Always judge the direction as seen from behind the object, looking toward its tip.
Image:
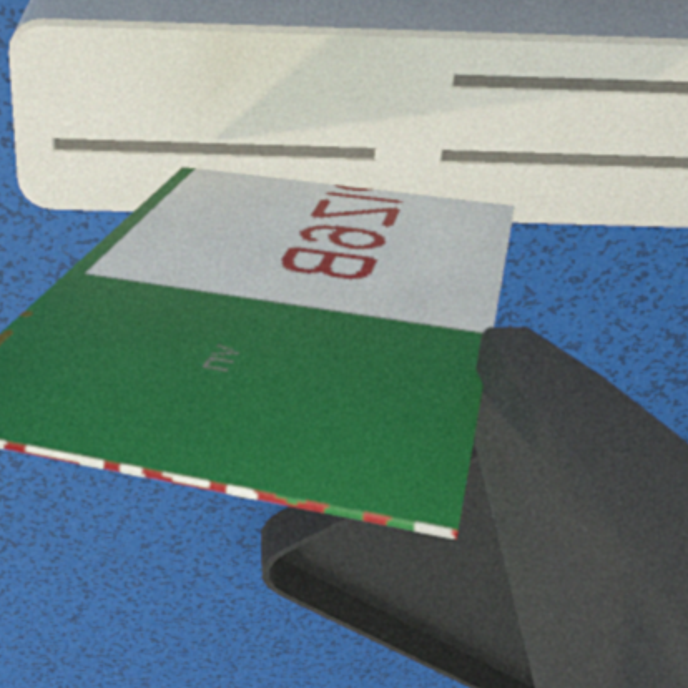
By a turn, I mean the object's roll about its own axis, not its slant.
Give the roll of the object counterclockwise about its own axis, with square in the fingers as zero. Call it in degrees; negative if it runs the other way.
-1
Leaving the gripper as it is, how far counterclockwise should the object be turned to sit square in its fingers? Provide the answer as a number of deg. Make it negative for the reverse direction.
1
